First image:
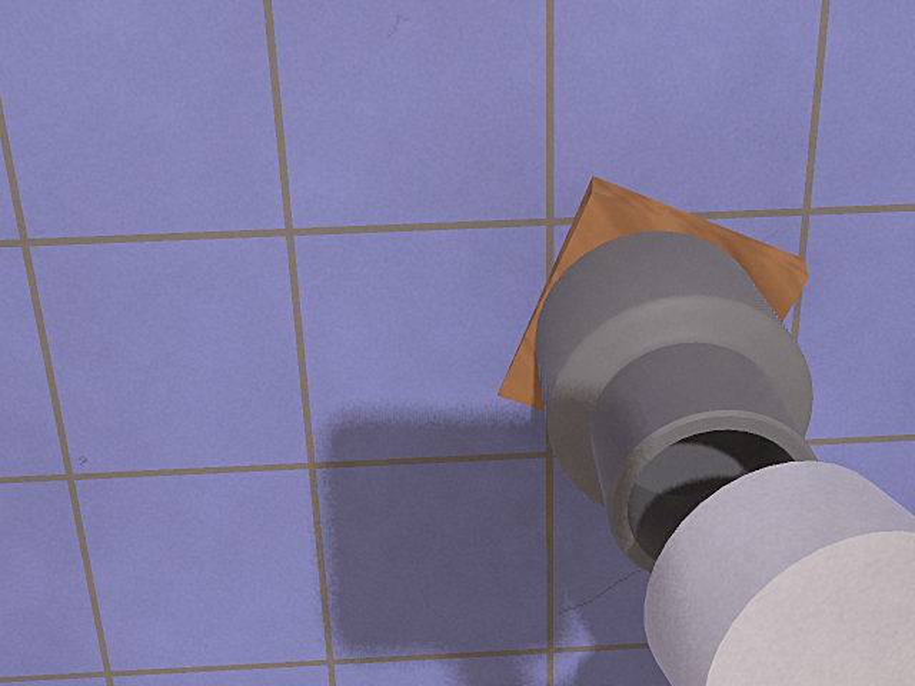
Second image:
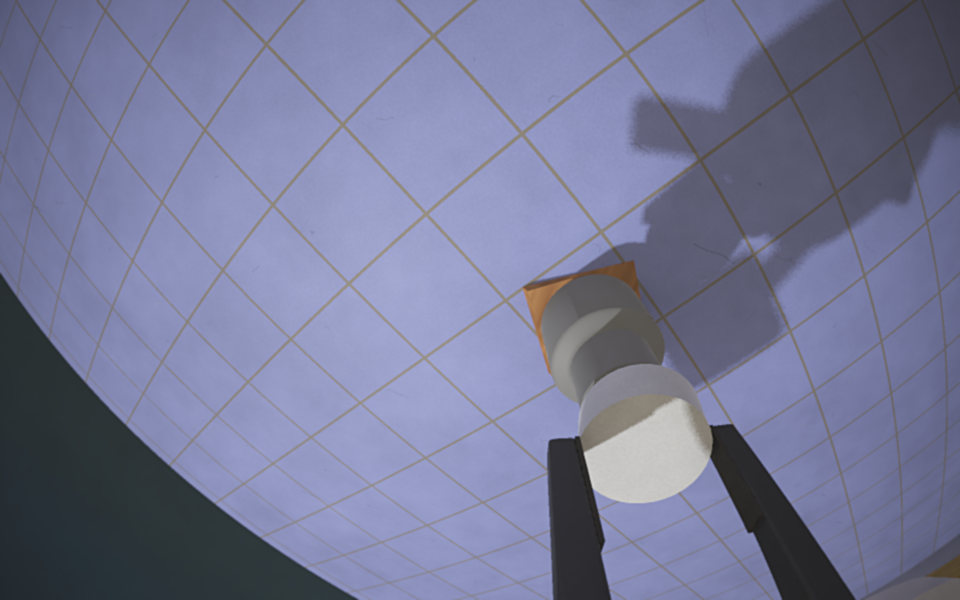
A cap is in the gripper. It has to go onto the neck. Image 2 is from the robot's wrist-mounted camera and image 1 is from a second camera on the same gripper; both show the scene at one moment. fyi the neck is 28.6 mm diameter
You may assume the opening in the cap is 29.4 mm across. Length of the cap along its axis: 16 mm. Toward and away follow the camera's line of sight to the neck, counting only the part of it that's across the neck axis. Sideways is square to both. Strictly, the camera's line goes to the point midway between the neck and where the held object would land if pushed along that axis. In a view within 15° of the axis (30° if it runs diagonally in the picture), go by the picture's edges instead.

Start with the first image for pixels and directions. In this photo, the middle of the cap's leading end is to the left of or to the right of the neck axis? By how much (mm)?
right, 3 mm

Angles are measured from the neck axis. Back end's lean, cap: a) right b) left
a

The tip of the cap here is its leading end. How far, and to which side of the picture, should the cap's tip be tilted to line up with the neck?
14° to the right

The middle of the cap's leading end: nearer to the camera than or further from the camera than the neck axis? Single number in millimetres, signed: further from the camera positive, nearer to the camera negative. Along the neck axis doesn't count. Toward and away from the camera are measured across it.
4

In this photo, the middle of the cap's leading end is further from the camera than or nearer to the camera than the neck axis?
further
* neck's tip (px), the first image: (715, 505)
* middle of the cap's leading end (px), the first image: (773, 585)
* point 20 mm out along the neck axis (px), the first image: (758, 610)
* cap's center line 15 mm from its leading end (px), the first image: (847, 666)
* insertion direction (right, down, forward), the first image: [0.00, -0.43, 0.90]
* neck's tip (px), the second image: (627, 402)
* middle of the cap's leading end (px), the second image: (639, 418)
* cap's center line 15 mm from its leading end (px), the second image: (645, 452)
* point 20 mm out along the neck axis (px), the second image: (646, 448)
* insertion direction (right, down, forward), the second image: [0.00, -0.43, 0.90]
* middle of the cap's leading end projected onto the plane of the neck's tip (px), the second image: (627, 390)
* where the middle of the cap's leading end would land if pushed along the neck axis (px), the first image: (744, 519)

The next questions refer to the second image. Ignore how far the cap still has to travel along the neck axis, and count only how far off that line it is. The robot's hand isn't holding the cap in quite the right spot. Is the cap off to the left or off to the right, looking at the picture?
It's off to the right.

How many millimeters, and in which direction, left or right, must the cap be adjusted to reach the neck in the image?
1 mm, left
